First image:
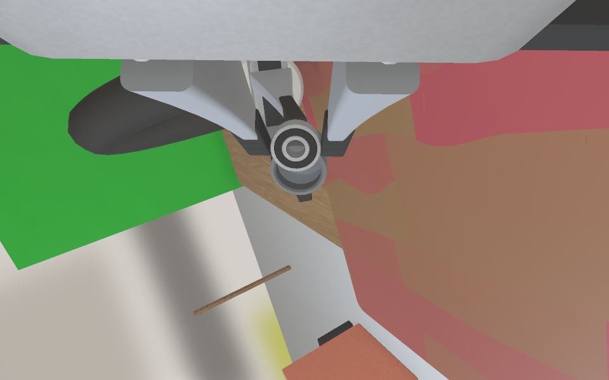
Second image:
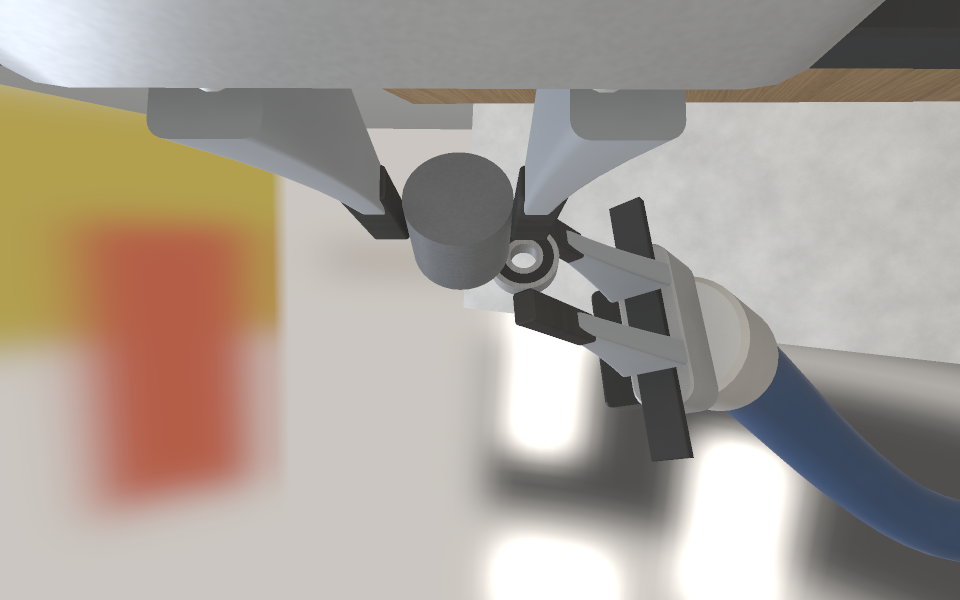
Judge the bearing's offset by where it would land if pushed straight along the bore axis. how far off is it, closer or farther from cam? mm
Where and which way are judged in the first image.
closer, 18 mm
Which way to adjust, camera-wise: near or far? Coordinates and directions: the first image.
Far.
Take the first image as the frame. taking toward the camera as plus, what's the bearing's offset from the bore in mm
+18 mm
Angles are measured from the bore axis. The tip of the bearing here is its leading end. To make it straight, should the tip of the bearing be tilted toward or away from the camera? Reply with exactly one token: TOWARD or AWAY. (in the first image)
TOWARD
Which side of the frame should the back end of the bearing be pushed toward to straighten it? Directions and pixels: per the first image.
Left
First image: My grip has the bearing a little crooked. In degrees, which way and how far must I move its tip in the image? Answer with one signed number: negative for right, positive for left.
-3°
